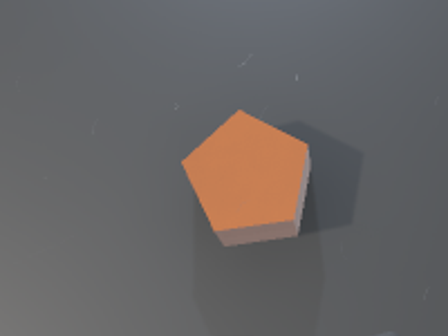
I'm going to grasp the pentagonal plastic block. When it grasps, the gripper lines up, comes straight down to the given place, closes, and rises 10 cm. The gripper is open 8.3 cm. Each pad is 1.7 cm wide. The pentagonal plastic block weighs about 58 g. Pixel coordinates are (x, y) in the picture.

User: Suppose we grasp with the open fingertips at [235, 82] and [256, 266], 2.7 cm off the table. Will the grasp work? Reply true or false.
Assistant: true
